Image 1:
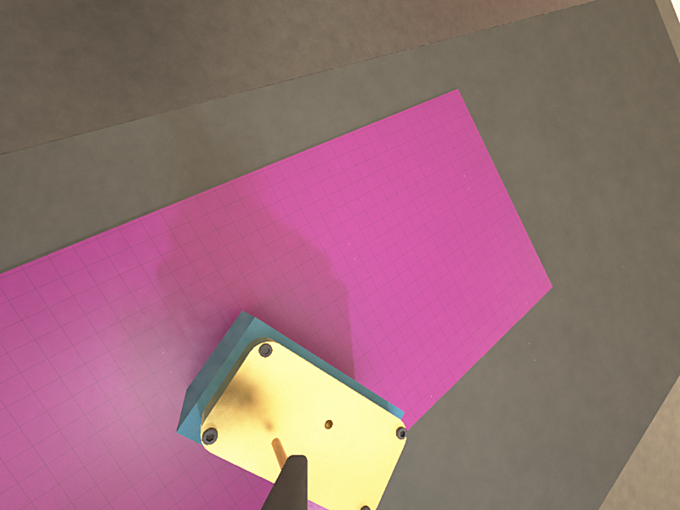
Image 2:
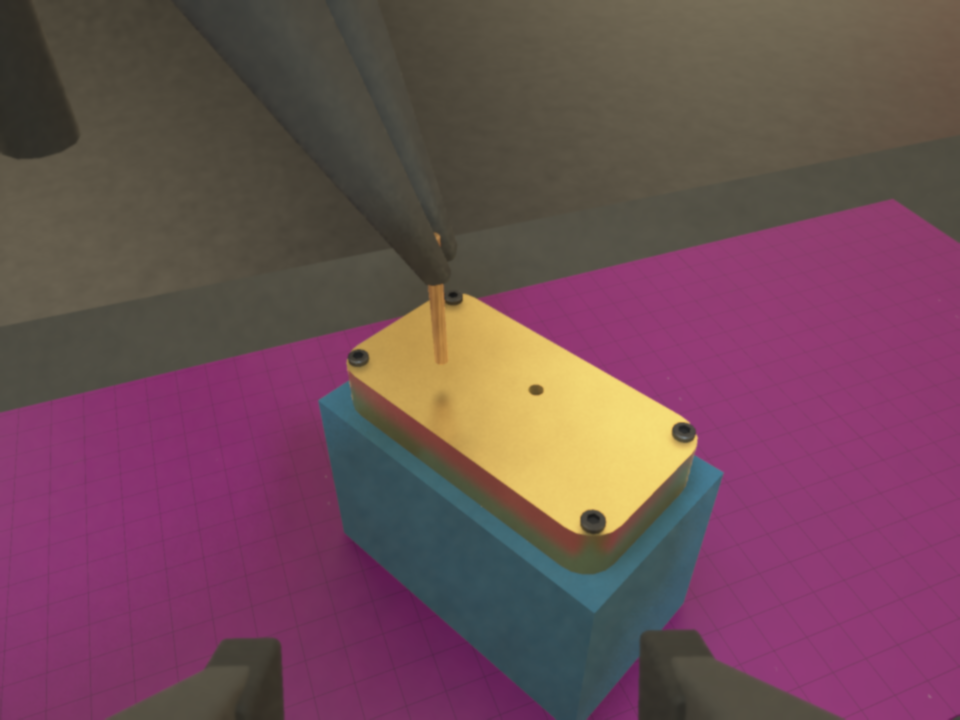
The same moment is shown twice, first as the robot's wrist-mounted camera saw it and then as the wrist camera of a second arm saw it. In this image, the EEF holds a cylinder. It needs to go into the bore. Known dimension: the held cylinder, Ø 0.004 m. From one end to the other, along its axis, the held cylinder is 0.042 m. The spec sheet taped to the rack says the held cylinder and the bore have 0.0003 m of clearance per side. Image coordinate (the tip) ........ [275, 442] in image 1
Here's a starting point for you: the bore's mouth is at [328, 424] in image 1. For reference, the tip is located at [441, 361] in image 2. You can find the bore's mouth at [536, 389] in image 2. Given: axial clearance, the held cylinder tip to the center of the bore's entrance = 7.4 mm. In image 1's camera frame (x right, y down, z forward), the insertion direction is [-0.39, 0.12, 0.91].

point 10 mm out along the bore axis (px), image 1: [336, 432]
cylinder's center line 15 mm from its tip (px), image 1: [281, 457]
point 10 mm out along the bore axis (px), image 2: [537, 364]
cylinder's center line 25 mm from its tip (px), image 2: [436, 290]
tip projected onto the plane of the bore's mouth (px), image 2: [442, 380]
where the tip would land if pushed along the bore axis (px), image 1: [272, 435]

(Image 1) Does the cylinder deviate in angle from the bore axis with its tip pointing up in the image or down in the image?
down

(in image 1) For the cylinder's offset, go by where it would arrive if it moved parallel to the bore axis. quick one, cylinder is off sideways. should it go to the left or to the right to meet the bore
to the right

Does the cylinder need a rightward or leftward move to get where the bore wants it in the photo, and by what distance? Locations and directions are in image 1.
Rightward, 28 mm

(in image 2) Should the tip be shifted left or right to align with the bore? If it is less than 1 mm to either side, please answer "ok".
right
